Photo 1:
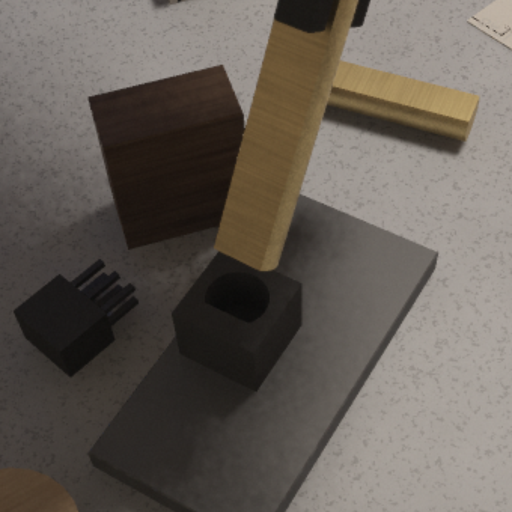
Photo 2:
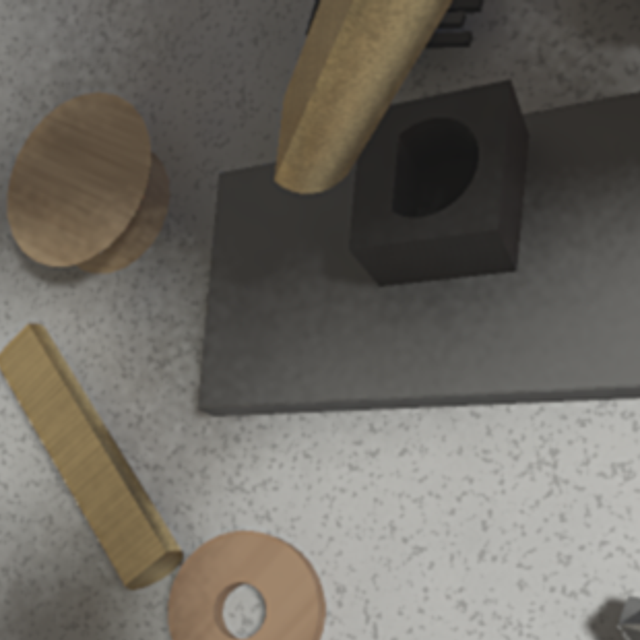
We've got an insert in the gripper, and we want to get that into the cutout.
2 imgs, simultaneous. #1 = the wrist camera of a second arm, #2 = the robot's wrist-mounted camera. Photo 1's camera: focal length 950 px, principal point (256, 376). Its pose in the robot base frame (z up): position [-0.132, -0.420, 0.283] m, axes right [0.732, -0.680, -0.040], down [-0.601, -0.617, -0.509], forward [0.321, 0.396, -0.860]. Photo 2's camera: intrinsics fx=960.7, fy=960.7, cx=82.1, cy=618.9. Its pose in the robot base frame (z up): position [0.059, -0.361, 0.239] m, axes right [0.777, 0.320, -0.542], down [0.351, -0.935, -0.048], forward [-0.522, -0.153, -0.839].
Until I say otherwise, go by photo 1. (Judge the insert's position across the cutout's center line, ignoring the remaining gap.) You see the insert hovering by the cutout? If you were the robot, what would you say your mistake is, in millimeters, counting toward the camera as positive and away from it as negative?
+15 mm

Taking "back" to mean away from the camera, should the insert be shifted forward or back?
back
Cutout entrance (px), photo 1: (237, 298)
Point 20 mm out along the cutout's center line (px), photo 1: (233, 259)
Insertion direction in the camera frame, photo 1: [0.04, 0.51, 0.86]
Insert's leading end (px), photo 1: (246, 254)
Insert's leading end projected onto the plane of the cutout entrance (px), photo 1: (252, 336)
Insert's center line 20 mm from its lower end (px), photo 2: (336, 81)
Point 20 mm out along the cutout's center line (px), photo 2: (401, 121)
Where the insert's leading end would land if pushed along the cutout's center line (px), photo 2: (373, 230)
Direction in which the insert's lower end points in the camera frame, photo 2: [0.01, -0.02, 1.00]

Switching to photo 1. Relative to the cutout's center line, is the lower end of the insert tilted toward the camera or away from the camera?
Toward

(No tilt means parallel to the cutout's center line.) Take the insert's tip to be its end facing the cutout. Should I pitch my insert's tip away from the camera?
Yes.

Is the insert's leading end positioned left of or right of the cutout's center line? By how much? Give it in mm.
4 mm right

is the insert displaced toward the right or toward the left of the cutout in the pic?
toward the right
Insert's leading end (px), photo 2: (307, 142)
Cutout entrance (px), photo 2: (426, 167)
